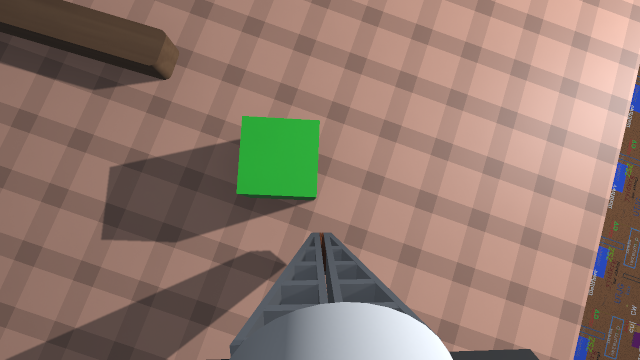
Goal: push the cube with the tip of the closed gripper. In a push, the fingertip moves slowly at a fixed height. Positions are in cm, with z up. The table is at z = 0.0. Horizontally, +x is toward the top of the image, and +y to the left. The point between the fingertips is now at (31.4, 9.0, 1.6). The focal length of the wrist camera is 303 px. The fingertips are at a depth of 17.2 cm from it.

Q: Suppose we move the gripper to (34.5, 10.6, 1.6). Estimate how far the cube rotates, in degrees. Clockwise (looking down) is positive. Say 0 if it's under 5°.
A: 0

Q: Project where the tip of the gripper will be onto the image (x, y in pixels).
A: (292, 188)

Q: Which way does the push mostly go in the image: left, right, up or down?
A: up

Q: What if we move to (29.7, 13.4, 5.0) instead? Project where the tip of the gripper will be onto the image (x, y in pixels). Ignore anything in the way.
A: (225, 289)

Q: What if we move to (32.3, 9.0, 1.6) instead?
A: (321, 226)
